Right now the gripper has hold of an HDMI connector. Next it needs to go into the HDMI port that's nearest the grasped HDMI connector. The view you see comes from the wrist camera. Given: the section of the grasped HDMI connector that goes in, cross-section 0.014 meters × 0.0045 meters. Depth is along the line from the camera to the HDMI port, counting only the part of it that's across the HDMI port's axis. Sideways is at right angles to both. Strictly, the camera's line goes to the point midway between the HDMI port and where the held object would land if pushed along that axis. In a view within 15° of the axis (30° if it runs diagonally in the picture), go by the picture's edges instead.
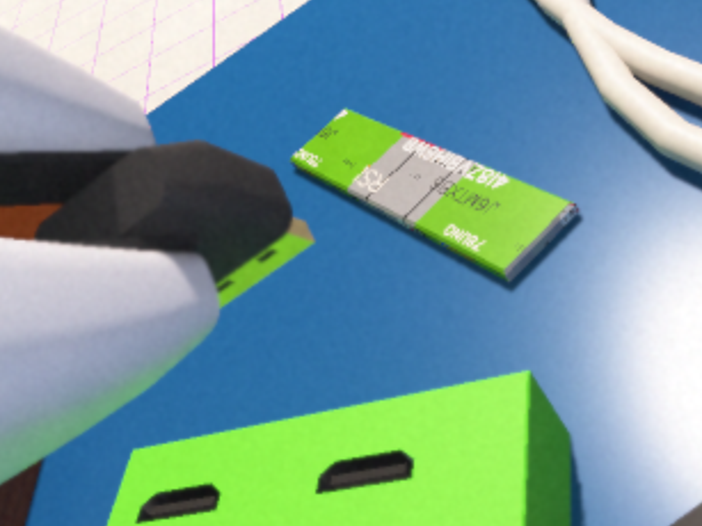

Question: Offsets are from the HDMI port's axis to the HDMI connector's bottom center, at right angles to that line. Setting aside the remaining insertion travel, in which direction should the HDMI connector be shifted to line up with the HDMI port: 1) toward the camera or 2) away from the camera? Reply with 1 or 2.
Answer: 2
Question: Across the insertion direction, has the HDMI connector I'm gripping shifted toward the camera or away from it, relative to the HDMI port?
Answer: It has shifted toward the camera.
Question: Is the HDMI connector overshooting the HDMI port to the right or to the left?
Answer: right
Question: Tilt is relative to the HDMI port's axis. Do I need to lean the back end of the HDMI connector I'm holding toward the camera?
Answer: No.
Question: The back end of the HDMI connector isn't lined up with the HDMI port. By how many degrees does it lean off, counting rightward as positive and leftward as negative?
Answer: -21°
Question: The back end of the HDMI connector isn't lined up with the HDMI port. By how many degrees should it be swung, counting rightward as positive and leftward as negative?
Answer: +21°
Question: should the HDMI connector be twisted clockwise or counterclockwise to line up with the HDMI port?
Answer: clockwise
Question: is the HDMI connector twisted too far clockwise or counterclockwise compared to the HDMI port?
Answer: counterclockwise
